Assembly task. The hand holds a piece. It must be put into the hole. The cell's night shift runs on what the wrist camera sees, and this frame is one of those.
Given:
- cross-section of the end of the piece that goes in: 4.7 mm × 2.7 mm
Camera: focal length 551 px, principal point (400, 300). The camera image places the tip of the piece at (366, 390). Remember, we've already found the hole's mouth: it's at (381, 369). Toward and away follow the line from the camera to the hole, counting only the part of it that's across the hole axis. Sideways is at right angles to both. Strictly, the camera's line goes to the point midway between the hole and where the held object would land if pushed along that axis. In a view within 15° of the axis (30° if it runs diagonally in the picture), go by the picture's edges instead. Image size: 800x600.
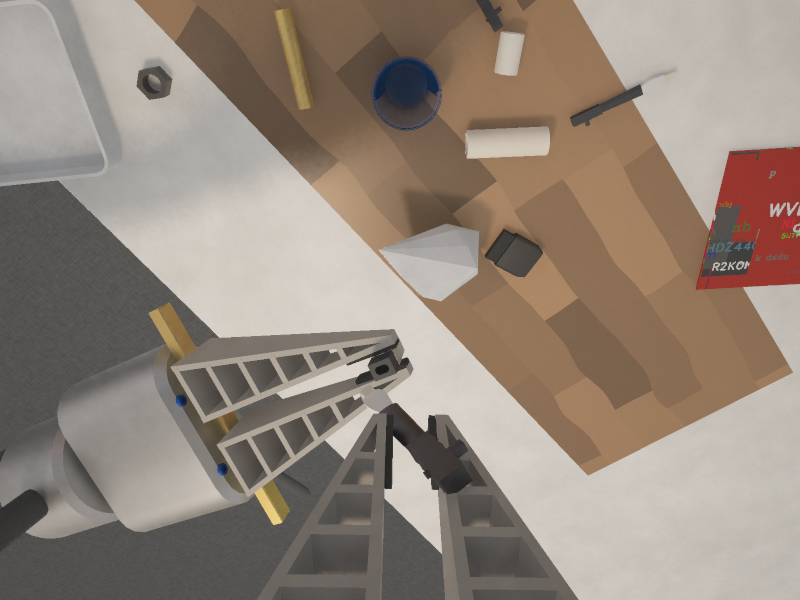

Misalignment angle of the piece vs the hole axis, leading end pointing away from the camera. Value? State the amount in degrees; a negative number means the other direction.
20
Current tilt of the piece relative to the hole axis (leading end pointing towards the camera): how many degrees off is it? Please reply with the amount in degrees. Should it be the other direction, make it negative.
-20
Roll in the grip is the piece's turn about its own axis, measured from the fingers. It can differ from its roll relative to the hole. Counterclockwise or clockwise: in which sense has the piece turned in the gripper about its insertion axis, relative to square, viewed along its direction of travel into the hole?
Counterclockwise
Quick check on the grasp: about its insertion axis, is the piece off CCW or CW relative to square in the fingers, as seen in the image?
CCW
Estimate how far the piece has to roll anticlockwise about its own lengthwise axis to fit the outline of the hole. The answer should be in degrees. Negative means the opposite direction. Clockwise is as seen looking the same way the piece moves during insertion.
-4
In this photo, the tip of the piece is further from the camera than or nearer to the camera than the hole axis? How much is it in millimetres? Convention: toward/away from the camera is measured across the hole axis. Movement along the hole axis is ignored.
further, 3 mm
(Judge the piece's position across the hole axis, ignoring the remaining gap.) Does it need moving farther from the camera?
No.
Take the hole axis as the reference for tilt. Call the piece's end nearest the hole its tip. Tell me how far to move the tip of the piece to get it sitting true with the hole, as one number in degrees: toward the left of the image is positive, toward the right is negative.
-21°
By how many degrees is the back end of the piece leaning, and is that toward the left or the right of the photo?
21°, toward the right.
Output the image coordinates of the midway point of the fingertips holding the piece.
(410, 423)
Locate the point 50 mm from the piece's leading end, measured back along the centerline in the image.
(417, 441)
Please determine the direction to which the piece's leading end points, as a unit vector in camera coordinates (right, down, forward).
[-0.32, -0.11, 0.94]
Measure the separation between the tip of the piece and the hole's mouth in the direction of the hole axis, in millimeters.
14 mm
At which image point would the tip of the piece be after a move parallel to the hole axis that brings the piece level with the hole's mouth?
(373, 374)
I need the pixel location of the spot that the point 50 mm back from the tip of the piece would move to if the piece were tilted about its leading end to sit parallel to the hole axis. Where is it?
(328, 475)
